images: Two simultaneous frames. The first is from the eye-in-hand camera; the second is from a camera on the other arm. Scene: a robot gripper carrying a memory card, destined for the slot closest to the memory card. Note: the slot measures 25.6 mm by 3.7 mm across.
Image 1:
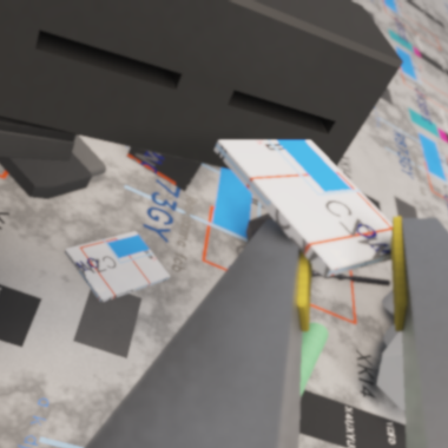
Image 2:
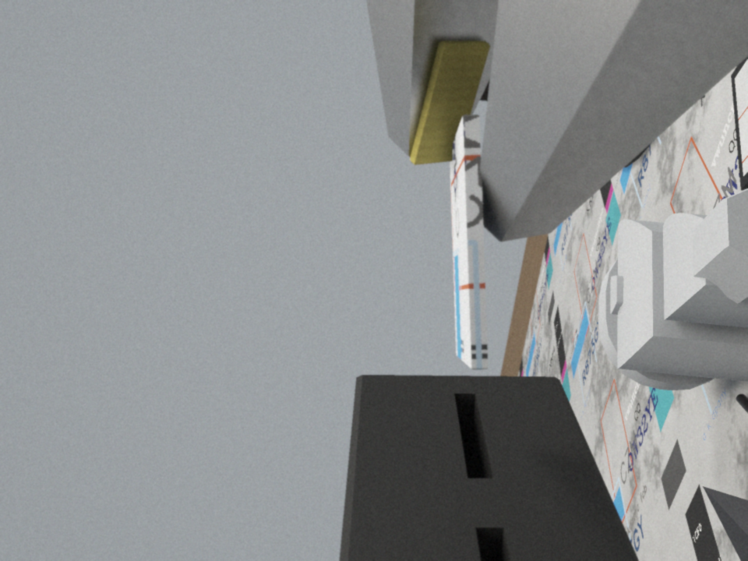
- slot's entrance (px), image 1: (284, 113)
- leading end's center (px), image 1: (265, 144)
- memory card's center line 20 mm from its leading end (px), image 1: (330, 214)
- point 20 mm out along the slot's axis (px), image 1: (311, 171)
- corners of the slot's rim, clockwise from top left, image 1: (234, 89), (336, 121), (328, 134), (227, 104)
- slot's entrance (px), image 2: (471, 431)
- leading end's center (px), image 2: (470, 362)
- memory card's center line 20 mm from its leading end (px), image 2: (465, 219)
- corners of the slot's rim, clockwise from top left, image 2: (454, 393), (475, 393), (493, 478), (467, 478)
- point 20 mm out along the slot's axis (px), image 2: (477, 316)
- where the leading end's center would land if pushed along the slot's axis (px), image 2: (465, 469)
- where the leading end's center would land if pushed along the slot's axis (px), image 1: (244, 92)
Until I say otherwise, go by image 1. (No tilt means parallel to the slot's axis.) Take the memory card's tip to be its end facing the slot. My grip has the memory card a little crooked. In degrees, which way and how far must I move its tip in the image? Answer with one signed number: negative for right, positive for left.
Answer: -17°
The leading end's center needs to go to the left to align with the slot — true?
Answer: no
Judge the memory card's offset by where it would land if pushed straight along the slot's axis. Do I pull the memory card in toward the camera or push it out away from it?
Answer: Push it out away from the camera, 9.0 mm.
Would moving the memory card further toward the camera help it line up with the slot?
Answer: No
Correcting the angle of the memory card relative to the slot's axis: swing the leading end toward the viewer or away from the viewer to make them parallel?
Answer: away
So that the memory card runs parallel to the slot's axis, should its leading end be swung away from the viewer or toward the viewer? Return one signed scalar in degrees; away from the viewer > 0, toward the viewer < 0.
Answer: 14
